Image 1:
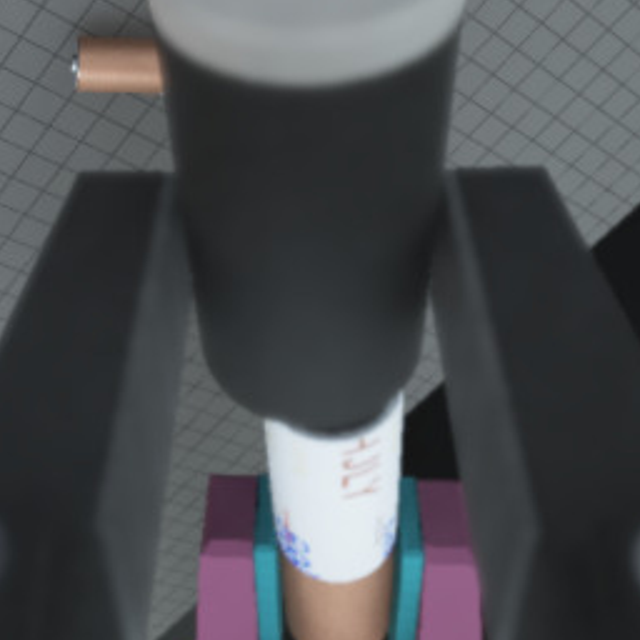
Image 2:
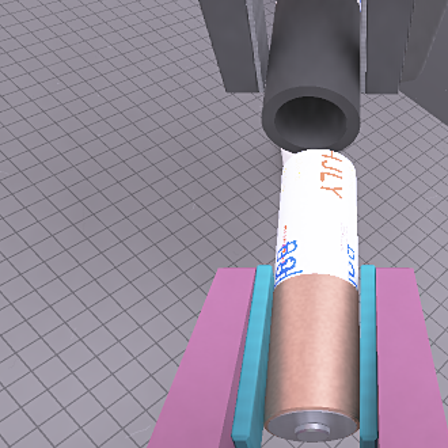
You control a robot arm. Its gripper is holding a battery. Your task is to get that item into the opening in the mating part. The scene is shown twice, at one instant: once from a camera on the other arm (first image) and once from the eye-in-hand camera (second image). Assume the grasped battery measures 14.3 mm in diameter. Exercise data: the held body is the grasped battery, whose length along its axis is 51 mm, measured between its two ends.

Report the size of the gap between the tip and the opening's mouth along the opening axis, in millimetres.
11.4 mm
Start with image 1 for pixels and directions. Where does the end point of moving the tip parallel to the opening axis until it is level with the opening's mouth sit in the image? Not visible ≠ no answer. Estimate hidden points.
[332, 307]
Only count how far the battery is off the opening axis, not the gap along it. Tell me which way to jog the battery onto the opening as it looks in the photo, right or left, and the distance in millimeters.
Left, 2.0 millimeters
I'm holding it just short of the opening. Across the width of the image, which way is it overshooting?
To the right.
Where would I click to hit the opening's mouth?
[310, 326]
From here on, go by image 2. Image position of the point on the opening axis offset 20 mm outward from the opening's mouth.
[306, 202]
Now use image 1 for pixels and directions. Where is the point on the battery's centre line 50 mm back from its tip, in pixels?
[337, 605]
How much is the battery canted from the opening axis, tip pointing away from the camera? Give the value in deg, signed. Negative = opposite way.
3
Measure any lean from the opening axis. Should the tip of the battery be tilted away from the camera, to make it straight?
No
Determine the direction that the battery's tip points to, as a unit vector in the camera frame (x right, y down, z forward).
[-0.07, -0.80, -0.60]
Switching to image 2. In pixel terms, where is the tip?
[319, 173]
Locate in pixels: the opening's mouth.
[311, 123]
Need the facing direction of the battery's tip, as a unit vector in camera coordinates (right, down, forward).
[-0.02, -0.80, 0.60]
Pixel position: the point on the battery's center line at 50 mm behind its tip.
[312, 427]
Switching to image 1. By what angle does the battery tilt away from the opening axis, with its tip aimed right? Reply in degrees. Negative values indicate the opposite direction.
-1
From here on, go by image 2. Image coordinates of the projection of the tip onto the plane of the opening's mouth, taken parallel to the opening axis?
[321, 131]
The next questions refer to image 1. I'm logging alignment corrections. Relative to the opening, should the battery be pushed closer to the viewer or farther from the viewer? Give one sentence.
It should be pushed closer to the viewer.
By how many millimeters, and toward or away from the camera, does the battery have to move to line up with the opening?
2.2 mm toward the camera.
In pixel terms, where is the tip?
[331, 377]
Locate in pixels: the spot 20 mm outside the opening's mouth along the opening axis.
[312, 442]
